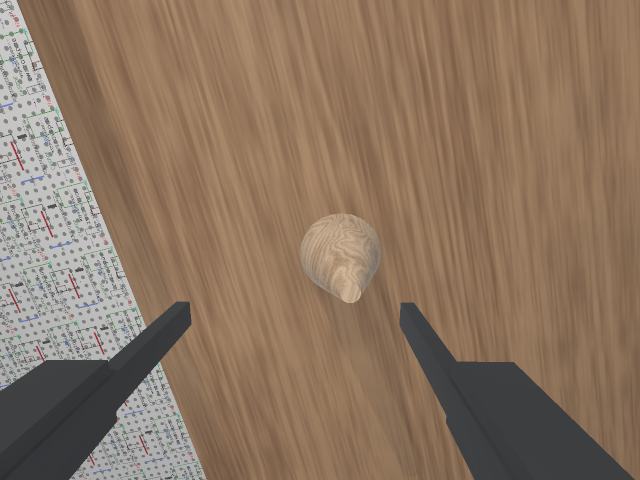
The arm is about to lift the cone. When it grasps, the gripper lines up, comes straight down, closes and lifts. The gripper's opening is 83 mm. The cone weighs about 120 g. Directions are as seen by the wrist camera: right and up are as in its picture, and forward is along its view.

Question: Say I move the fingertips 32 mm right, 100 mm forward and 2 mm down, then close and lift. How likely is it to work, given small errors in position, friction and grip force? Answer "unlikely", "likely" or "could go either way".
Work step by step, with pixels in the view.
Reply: Open fingertips: (293, 282) and (407, 282)
Their height above the table: 79 mm
Way in: clear.
The fingers overlap it by 23 mm from their tips.
Width at the pads: 27 mm
Once gripped, the pads press on it about 20° from head-on.
Weight: about 120 g
Center of mass: (342, 262), 1 mm horizontally from the middle of where it's gripped
The pads can hold that.
Answer: likely

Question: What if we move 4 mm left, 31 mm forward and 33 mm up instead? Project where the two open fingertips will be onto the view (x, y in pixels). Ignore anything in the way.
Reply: (209, 231) and (375, 231)

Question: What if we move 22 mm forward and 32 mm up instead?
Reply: (211, 232) and (387, 233)
